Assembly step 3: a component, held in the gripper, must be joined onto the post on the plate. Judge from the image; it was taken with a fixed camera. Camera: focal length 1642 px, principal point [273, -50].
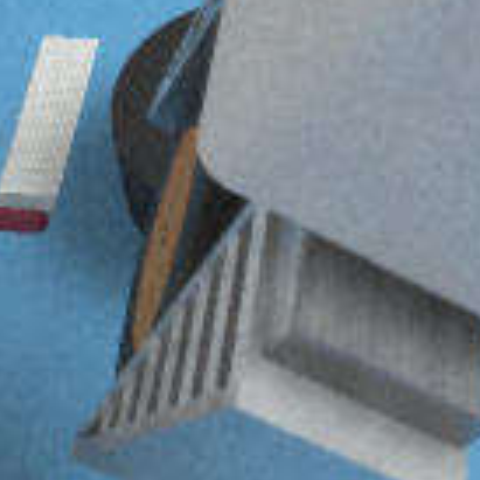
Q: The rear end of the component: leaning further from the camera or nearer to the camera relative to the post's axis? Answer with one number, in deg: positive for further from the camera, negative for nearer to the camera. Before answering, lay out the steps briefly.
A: If it were straight, the component would be seen about 79° from end-on
It's seen about 97° from end-on
Its rear end leans 97 - 79 = 18° further from the camera, so its leading end points nearer to the camera
=> 18
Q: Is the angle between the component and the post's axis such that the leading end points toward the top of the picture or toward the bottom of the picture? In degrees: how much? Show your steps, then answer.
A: Leading end at [164, 236]
10 mm back along its center line: [235, 254]
If it were straight, that would be at [237, 240]
The difference has a component of 14.1 px toward the bottom of the picture
At about 7.56 px/mm, that's 14.1 / 7.56 = 1.9 mm
Its rear end leans asin(1.9 / 10) = 11° that way, so its leading end points toward the top of the picture
=> Up, 11°
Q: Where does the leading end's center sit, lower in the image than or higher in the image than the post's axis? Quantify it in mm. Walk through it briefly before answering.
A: Leading end at [164, 236], post at [47, 221]
Gap along the axis ≈ 15.8 mm
Pushed straight on, it lands at [49, 229]
Its miss has a component of 7.6 px toward the bottom of the picture
Scale that way ≈ 7.51 px/mm
Offset = 7.6 / 7.51 = 1.0 mm
=> Lower, 1.0 mm
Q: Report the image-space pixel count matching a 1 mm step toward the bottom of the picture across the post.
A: 7.5
